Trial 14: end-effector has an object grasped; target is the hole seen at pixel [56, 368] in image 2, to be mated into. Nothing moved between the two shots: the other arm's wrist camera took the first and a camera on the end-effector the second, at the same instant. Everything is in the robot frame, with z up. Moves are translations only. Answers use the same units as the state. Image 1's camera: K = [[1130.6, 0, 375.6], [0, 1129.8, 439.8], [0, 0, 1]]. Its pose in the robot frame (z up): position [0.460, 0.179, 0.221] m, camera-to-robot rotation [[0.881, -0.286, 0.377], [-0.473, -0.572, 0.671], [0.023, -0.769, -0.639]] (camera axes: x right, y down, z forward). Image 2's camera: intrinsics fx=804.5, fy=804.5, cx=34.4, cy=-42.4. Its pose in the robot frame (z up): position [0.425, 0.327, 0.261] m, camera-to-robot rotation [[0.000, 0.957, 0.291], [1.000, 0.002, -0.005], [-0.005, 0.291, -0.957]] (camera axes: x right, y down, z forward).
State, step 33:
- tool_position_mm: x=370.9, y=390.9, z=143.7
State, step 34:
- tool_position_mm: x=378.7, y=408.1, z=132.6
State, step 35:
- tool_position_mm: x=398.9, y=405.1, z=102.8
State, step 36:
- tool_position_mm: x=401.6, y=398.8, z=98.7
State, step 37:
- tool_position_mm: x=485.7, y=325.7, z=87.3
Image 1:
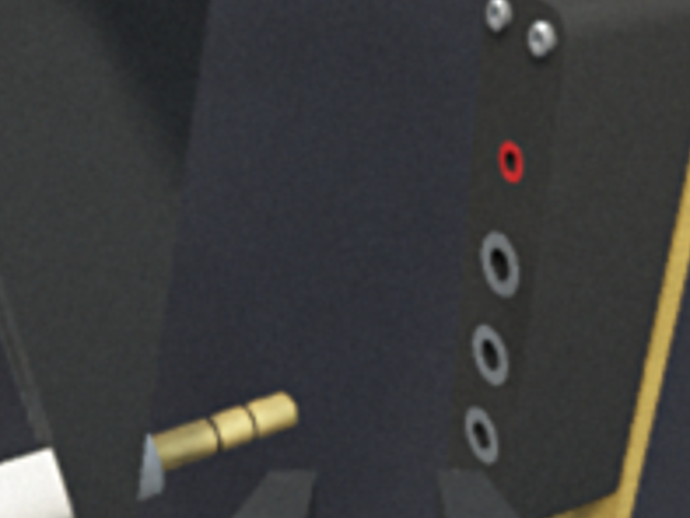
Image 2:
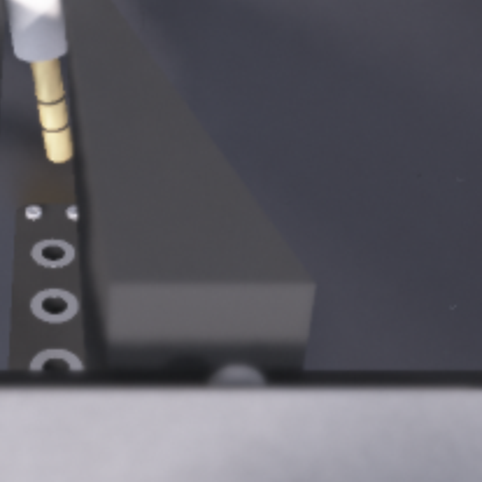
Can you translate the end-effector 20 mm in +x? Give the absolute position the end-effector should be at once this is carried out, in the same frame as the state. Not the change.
x=505.7, y=325.7, z=87.3
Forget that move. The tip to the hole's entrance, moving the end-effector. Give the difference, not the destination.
x=43.7, y=-1.1, z=20.2
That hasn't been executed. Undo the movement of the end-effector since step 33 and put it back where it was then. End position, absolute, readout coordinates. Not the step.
x=370.9, y=390.9, z=143.7
